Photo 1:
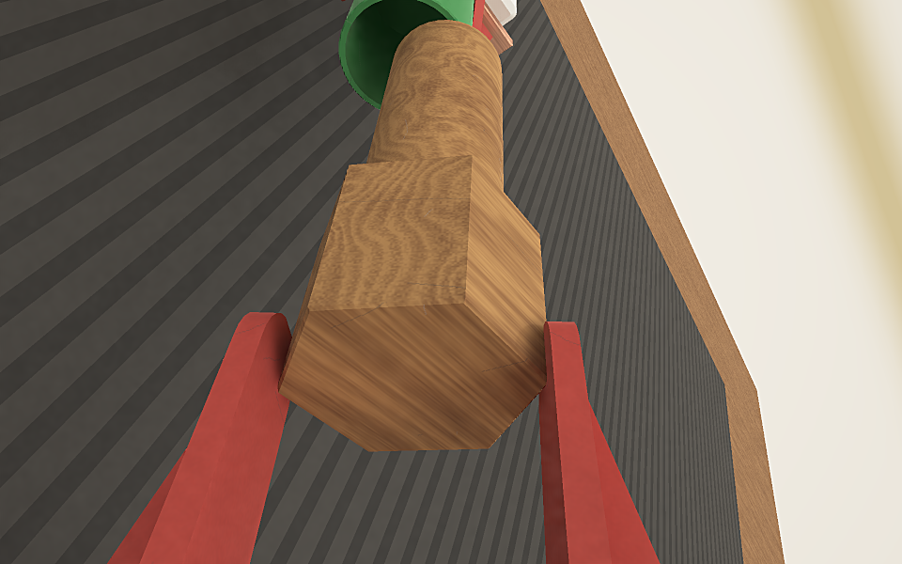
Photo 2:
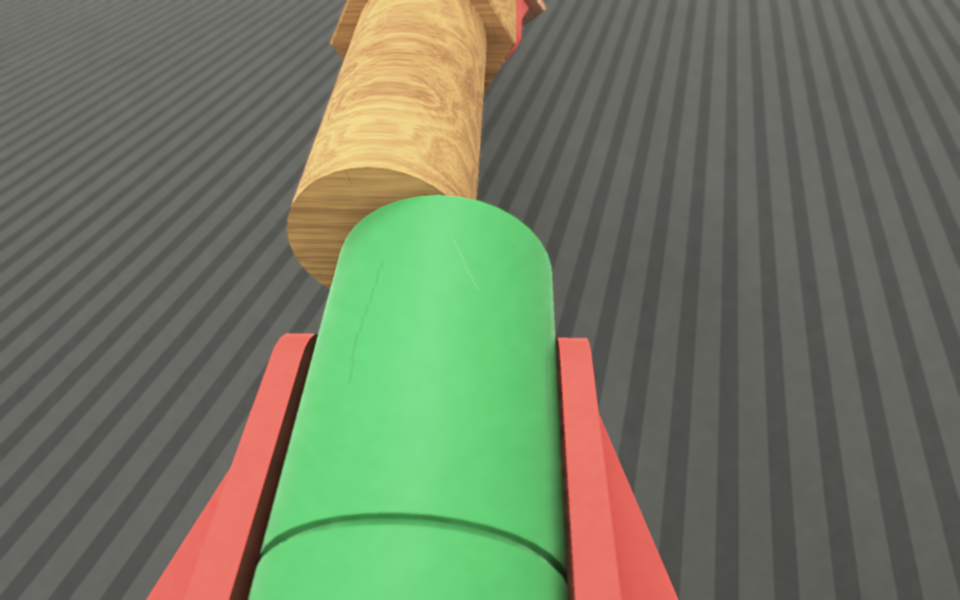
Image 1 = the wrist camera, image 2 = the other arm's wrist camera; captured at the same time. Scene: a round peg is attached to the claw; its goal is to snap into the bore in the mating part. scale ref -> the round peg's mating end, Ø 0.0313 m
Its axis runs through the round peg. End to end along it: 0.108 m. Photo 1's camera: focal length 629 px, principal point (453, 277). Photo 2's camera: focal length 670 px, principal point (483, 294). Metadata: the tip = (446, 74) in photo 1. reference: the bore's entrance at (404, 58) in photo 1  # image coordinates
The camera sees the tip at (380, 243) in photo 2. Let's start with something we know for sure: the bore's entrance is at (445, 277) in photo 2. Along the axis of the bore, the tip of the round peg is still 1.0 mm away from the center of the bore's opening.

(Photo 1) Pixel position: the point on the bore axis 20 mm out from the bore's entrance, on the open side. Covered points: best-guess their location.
(396, 93)

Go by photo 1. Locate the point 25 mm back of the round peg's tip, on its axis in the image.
(441, 120)

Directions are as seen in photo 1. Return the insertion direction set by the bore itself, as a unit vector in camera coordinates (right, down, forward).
[0.05, -0.70, 0.72]

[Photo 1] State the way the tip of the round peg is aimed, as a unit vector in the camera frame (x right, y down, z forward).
[0.05, -0.70, 0.72]

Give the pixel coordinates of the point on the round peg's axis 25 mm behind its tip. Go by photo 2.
(398, 156)

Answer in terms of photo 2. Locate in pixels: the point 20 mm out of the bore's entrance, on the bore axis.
(453, 205)

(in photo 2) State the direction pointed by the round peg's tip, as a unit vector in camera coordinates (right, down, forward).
[-0.03, 0.73, -0.69]

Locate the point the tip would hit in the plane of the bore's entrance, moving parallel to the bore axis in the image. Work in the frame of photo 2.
(380, 247)

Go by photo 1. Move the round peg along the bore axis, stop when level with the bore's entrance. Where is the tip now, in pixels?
(447, 73)

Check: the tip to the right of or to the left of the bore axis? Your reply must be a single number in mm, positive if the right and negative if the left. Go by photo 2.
-11.8

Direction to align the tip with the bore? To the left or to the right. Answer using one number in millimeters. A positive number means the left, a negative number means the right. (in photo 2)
-11.8

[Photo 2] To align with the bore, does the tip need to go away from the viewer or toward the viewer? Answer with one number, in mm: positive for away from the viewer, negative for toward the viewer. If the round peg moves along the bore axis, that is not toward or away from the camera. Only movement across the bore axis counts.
4.8

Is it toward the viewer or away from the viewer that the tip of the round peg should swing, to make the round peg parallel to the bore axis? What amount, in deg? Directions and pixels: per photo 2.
0°

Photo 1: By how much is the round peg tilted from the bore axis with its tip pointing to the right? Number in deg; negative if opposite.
0
